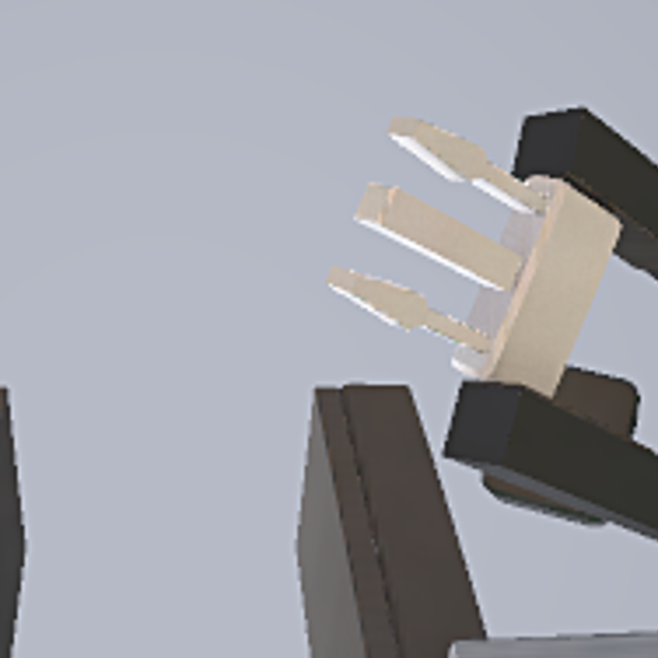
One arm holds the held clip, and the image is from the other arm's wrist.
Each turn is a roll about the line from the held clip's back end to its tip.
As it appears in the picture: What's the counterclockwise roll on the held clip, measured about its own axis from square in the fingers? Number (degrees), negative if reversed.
-13.6
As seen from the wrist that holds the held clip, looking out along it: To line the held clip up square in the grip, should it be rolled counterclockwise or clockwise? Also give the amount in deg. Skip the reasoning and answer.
Clockwise, 13.6°
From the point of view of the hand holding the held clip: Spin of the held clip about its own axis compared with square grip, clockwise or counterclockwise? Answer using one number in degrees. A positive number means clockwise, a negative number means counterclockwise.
-13.6
